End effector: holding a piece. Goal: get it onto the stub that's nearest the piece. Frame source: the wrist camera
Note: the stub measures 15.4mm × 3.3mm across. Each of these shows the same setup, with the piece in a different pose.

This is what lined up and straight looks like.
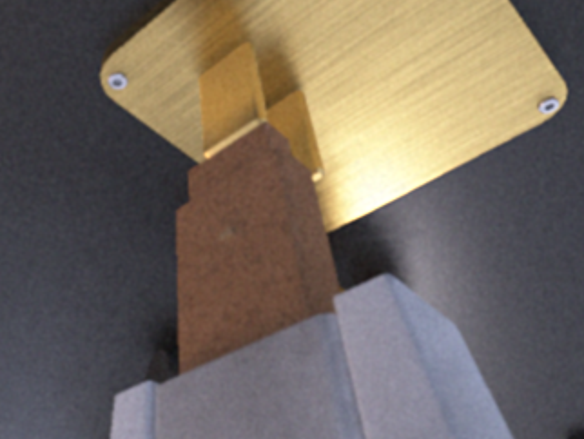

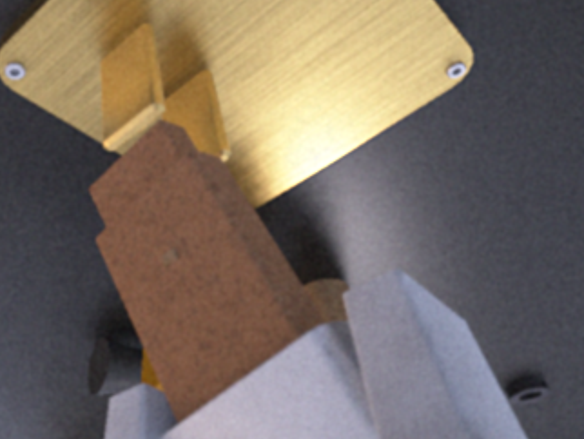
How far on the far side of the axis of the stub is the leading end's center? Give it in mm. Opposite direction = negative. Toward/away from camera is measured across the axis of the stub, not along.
0.1

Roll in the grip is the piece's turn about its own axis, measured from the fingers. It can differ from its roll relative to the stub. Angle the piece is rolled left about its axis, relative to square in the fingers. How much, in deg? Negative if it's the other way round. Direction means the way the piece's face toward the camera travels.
-2.4
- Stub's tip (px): [133, 130]
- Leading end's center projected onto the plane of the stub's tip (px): [133, 131]

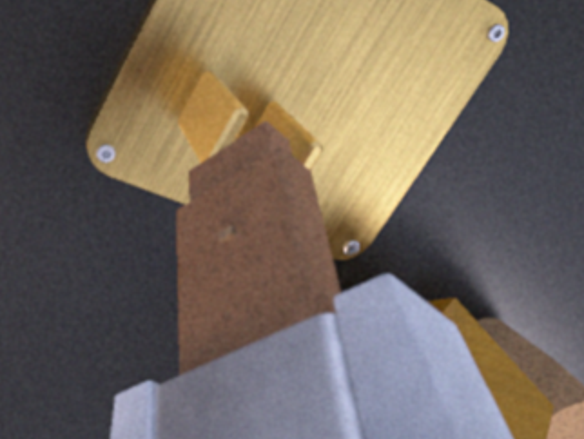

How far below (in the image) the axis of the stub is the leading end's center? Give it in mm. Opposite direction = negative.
-0.2

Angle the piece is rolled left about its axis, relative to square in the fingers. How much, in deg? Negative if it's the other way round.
0.0
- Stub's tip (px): [227, 142]
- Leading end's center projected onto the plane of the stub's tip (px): [227, 142]

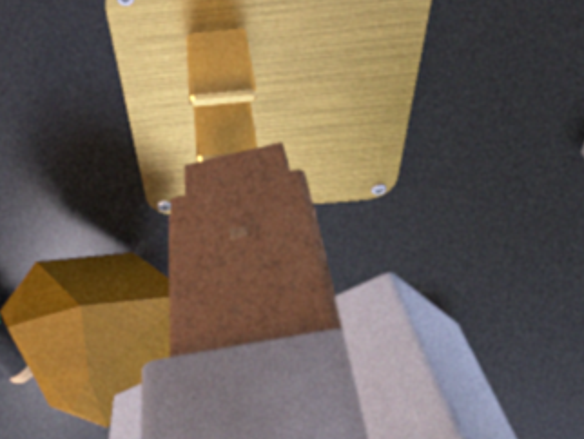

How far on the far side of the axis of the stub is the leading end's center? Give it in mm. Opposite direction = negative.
-1.4

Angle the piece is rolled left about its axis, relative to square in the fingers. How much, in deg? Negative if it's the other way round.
-25.7
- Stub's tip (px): [223, 100]
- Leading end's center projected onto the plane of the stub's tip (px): [228, 95]
